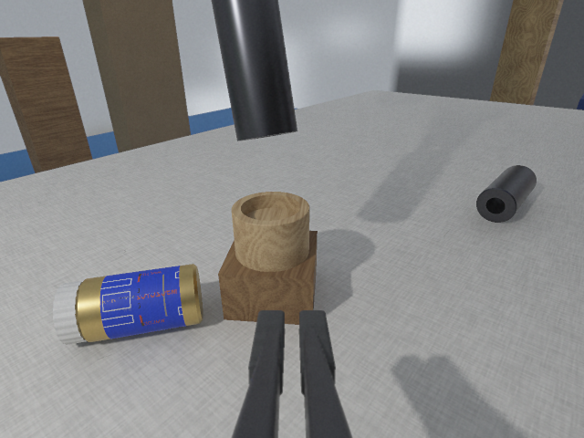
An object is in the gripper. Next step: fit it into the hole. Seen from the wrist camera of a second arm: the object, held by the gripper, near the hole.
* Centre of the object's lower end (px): (267, 136)
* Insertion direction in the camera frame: [0.01, 0.89, 0.46]
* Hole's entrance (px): (270, 206)
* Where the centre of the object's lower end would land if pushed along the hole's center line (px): (270, 206)
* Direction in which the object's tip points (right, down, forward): [0.15, 0.97, 0.21]
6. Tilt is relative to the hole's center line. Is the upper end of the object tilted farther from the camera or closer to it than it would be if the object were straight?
farther
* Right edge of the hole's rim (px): (300, 205)
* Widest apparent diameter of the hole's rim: 60 px
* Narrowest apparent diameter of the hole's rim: 26 px
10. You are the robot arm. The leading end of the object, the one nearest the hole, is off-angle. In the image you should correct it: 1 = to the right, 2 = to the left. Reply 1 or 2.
2
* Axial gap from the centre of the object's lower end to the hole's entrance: 48.4 mm
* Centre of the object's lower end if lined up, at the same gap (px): (267, 136)
